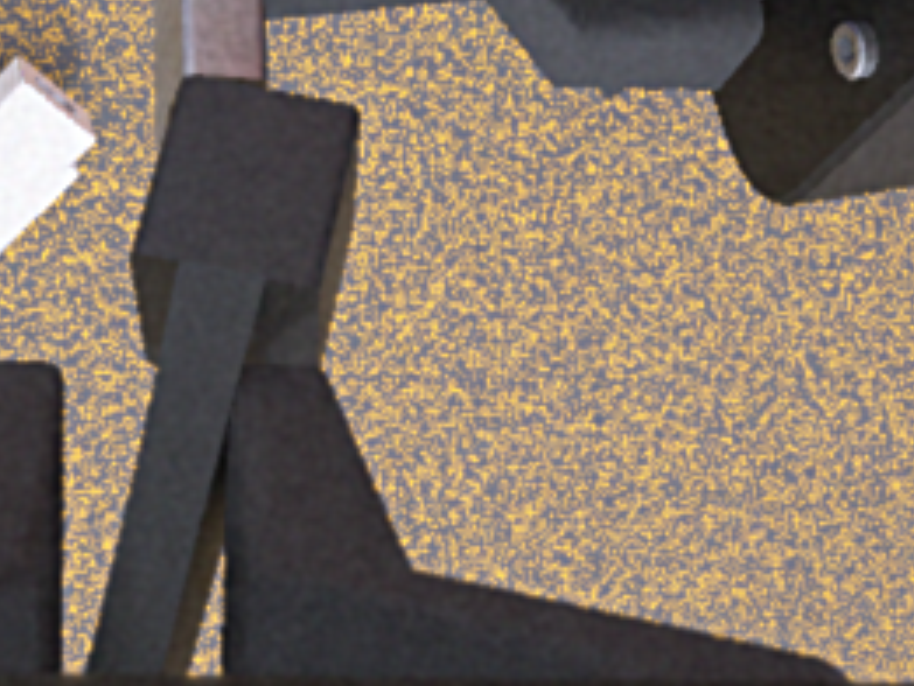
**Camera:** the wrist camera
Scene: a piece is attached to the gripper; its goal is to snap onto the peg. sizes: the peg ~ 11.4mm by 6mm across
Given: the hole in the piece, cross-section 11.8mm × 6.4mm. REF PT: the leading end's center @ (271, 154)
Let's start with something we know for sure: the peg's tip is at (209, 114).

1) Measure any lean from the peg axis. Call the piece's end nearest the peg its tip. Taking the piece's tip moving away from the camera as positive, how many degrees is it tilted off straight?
4.7°
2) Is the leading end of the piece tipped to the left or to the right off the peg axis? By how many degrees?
right, 14.6°
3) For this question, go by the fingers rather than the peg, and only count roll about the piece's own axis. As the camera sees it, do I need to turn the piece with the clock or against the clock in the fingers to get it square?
with
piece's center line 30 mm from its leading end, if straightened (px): (289, 584)
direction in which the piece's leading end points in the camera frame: [0.23, -0.86, 0.44]
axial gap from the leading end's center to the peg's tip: 3 mm
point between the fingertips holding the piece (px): (144, 538)
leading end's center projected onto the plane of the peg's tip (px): (270, 118)
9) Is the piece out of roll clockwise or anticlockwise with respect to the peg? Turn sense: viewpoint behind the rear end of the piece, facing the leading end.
anticlockwise
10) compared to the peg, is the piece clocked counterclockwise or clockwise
counterclockwise
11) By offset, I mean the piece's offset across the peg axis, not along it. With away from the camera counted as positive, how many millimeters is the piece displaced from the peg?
1 mm
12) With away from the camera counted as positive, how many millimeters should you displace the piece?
-1 mm
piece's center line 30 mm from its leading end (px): (167, 563)
